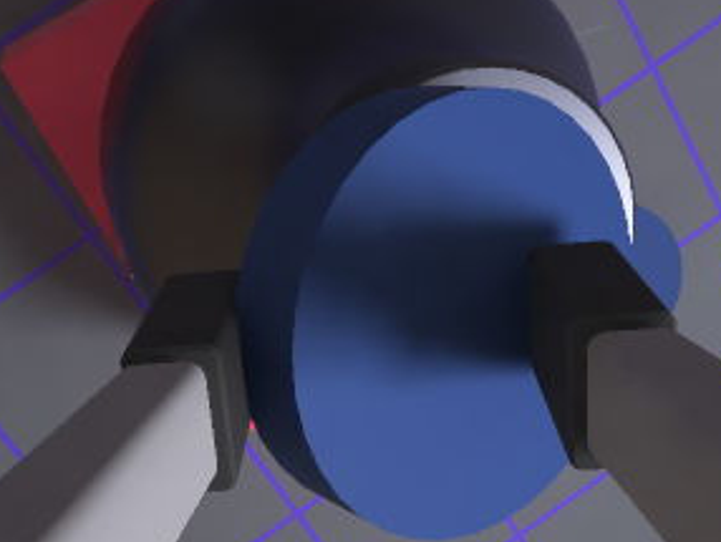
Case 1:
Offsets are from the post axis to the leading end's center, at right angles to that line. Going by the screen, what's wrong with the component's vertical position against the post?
It's low
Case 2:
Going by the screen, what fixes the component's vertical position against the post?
Bring it higher
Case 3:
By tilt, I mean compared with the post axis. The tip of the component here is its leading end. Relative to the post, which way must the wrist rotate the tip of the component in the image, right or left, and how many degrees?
Right, 21.3 degrees
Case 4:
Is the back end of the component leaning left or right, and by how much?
Right, 21.3°
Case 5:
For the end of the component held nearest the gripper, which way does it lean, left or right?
right
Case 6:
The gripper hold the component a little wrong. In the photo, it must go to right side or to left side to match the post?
Right side
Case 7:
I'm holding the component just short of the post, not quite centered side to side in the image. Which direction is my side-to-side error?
Leftward.
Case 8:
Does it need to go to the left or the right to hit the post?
right
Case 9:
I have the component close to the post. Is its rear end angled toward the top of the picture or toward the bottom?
Top
